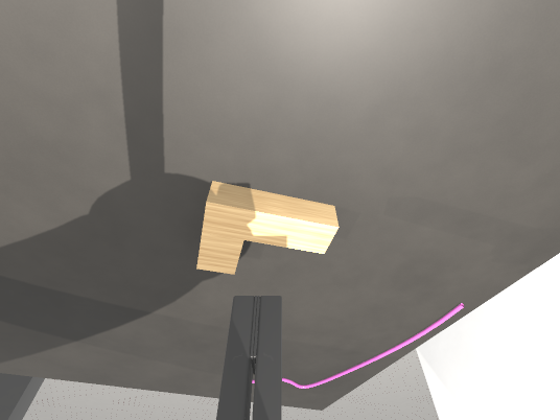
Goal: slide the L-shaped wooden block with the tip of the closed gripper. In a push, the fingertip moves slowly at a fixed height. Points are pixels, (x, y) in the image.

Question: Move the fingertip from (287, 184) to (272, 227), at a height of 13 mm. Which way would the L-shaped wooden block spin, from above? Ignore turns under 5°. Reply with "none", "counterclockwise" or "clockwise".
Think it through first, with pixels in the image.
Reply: In the image, it goes mostly down.
The center of mass is at (254, 227).
The push's line passes right of the center of mass.
Pushing down, right of the center of mass, turns it clockwise.
Answer: clockwise
